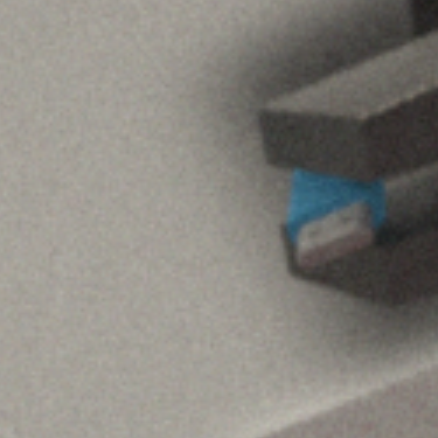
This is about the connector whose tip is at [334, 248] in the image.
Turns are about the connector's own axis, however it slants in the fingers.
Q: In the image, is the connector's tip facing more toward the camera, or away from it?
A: toward

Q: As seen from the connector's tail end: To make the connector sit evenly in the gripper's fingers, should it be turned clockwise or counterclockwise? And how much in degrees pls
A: 17° counterclockwise

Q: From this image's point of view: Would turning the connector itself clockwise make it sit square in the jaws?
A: yes

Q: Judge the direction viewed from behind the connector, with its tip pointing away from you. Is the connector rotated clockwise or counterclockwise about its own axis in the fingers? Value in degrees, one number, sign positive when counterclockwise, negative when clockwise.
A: -17
